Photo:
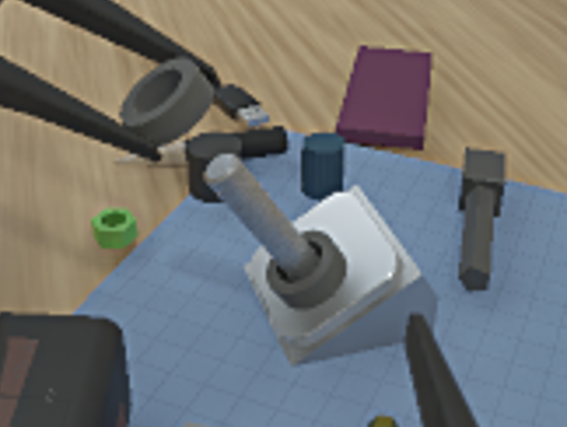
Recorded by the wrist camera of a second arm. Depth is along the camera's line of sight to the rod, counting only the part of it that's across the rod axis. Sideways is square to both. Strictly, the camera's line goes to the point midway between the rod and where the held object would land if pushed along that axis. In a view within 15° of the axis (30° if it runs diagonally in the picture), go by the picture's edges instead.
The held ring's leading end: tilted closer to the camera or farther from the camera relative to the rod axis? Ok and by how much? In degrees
0°
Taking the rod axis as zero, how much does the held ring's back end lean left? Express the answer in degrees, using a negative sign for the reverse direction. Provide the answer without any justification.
0
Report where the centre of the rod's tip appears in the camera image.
(219, 166)
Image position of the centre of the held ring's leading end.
(176, 114)
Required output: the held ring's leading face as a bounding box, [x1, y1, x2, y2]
[139, 81, 214, 148]
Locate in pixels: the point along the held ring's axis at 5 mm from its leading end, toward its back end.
(166, 102)
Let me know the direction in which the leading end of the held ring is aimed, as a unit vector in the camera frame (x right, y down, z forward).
[0.56, 0.62, 0.56]
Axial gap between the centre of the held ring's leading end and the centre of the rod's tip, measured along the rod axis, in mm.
23.1 mm
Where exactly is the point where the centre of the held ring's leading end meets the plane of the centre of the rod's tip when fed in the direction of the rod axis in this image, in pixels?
(219, 164)
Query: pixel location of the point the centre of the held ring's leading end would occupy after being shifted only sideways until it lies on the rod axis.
(176, 115)
